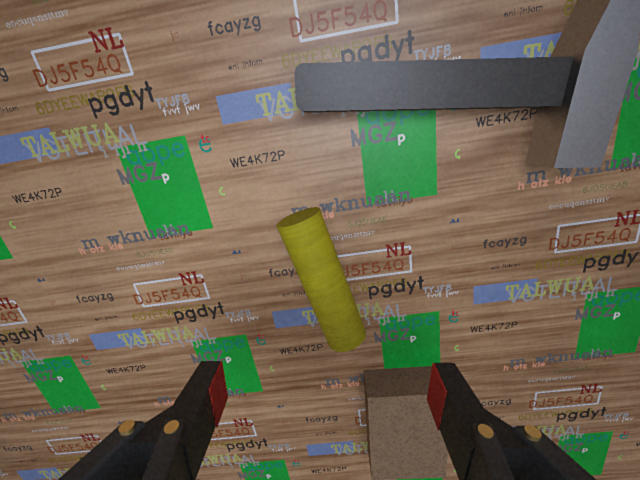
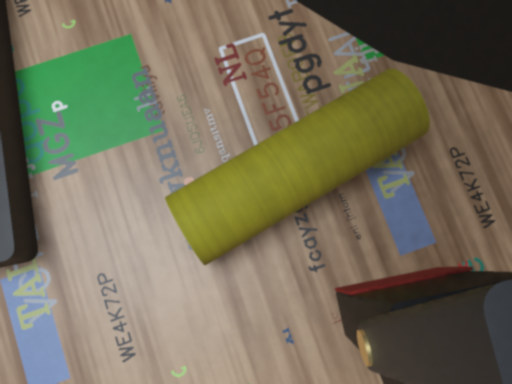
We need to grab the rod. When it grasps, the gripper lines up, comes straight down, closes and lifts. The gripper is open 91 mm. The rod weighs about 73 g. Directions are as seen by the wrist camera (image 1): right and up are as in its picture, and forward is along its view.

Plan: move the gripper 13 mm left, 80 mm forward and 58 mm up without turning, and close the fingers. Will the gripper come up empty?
No

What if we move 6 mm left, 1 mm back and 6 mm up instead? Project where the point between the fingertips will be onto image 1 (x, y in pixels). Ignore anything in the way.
[313, 368]

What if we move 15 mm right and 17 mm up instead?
[359, 342]

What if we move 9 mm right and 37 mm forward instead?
[341, 349]

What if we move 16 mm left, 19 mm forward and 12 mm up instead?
[293, 338]
